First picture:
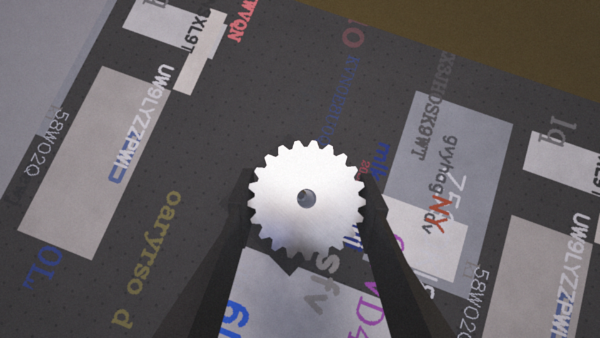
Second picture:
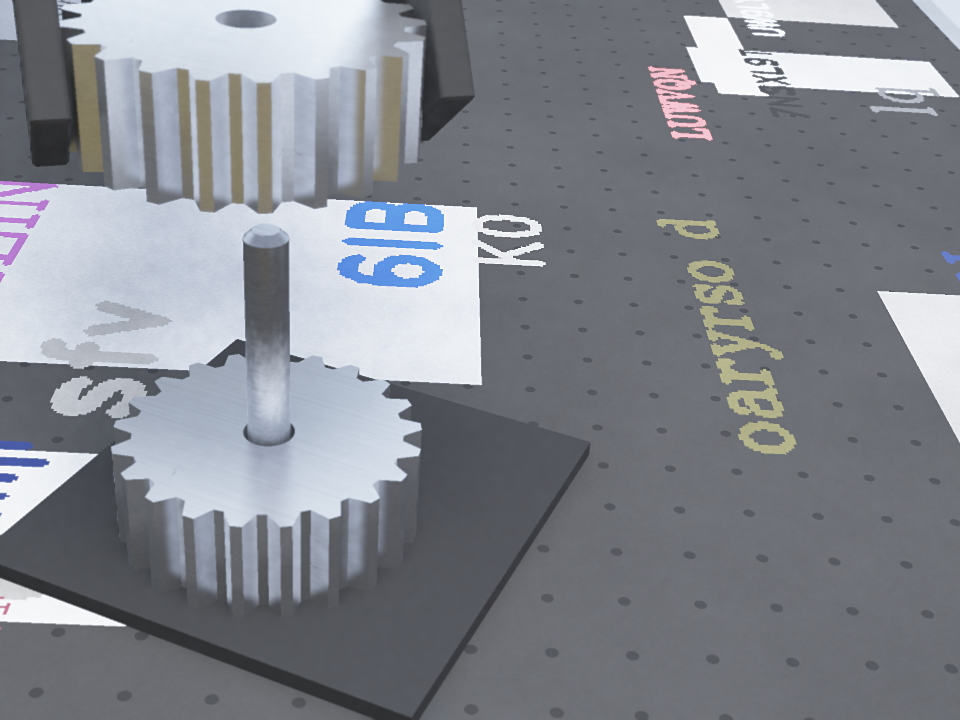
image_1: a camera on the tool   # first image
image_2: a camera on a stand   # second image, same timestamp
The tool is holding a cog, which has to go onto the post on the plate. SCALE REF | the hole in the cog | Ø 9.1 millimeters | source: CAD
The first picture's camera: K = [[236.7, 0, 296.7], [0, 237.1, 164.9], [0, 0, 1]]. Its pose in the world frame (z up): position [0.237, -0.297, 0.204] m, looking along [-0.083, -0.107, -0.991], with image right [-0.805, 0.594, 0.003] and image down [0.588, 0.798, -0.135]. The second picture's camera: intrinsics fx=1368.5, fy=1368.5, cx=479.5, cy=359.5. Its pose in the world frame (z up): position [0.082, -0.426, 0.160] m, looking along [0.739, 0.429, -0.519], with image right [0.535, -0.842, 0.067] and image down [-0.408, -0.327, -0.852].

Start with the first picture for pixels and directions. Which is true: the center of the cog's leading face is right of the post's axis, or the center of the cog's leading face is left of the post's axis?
right
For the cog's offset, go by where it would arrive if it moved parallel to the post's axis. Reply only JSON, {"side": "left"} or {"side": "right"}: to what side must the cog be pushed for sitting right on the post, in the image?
{"side": "left"}
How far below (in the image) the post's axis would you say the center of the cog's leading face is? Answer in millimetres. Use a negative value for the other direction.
1.7
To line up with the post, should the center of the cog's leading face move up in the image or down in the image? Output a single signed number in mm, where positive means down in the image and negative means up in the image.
-1.7
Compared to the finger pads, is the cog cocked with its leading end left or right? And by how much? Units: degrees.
0°
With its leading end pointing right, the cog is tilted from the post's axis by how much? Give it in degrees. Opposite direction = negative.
0
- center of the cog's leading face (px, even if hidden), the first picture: (305, 198)
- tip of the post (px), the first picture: (300, 195)
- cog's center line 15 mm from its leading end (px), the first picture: (306, 198)
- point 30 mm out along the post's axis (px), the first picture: (301, 194)
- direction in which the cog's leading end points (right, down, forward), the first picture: [0.00, 0.13, 0.99]
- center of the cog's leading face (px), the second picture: (248, 139)
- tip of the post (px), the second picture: (265, 229)
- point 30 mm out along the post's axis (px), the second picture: (262, 47)
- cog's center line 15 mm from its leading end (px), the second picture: (246, 45)
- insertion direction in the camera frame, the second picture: [-0.07, 0.85, 0.52]
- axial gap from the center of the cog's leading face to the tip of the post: 14.8 mm
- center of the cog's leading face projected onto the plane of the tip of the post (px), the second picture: (250, 226)
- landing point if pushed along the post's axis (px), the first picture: (304, 198)
